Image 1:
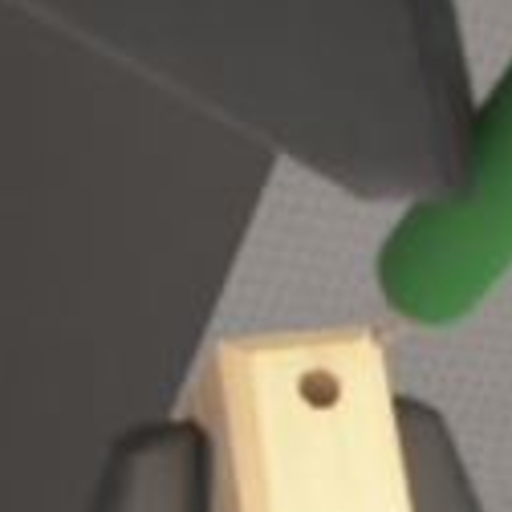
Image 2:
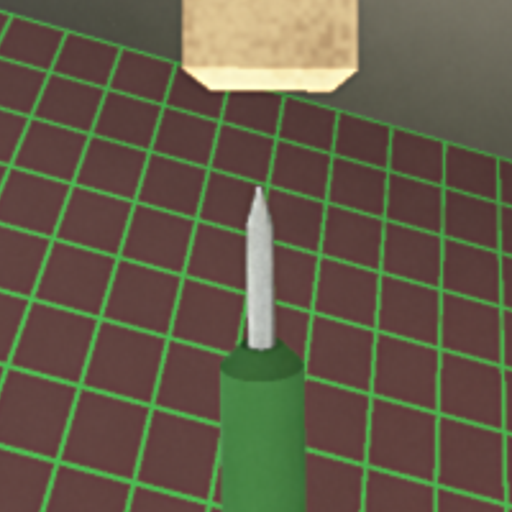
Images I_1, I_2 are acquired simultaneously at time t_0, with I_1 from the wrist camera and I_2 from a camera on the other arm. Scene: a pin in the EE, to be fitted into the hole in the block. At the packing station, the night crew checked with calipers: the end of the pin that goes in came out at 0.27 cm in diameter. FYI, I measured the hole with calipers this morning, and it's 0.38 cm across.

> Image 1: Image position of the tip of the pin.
(372, 345)

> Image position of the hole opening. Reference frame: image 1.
(320, 387)

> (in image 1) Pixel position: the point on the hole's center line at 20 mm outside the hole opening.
(381, 306)

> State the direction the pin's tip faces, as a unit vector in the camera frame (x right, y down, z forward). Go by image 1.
[-0.33, 0.46, 0.82]

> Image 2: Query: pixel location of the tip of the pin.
(259, 186)

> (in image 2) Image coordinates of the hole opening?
(274, 65)

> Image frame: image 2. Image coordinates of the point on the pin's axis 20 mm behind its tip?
(262, 393)

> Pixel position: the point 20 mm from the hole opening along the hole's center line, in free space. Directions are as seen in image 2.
(274, 269)

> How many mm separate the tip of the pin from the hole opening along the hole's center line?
12 mm

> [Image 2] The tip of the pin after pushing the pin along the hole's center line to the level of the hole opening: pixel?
(259, 65)

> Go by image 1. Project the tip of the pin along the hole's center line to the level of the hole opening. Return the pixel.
(337, 390)

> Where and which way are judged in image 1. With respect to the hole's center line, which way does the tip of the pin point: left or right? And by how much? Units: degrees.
1° right
